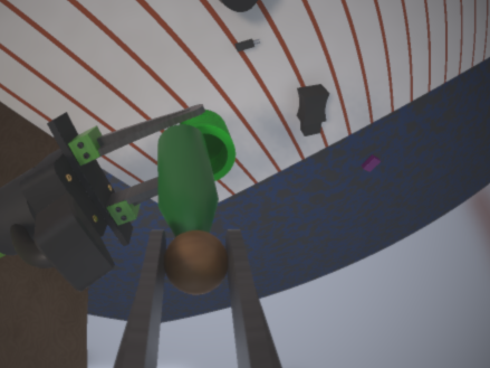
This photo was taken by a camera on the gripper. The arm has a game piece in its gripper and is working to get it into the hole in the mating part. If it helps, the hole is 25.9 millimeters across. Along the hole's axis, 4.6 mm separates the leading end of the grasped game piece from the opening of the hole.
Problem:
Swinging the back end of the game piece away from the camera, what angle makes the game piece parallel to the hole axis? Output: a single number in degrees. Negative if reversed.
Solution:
-16

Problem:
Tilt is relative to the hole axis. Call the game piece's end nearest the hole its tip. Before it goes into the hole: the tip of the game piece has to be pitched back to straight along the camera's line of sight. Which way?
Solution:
Away from the lens

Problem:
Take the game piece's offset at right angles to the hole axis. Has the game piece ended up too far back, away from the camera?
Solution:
No

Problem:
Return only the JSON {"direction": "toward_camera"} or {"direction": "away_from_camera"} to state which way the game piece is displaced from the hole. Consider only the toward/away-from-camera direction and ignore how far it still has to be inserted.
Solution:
{"direction": "toward_camera"}
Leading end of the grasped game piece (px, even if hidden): (181, 143)
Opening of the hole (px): (204, 155)
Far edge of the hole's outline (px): (203, 176)
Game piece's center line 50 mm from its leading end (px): (190, 222)
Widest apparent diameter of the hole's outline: 47 px
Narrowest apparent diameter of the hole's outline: 43 px
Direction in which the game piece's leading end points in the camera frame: [-0.12, -0.73, 0.67]
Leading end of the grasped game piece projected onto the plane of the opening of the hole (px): (181, 140)
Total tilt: 17°
